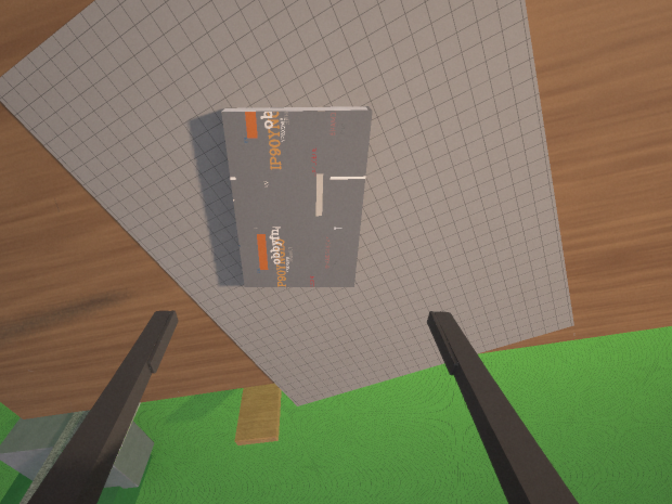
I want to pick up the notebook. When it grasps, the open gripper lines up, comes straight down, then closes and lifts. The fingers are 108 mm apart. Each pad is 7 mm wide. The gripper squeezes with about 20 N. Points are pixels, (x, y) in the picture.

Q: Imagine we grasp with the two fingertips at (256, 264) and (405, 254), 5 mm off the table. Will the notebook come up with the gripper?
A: No.
